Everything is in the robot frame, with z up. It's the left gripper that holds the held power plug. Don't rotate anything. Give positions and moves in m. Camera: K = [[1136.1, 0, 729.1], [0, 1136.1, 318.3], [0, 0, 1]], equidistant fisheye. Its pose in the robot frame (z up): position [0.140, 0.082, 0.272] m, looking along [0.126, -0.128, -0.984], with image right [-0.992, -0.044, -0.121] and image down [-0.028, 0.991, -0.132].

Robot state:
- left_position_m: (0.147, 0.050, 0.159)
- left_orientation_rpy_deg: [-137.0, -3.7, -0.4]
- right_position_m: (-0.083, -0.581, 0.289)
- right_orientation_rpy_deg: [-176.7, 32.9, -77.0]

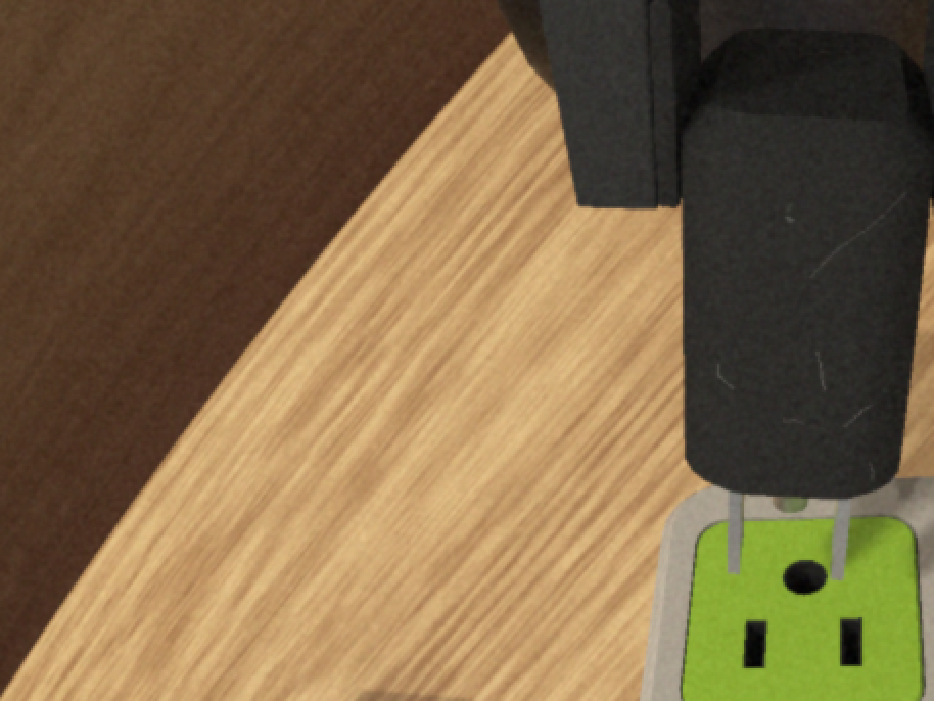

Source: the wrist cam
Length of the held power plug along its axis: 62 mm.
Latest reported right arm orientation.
[-176.7, 32.9, -77.0]
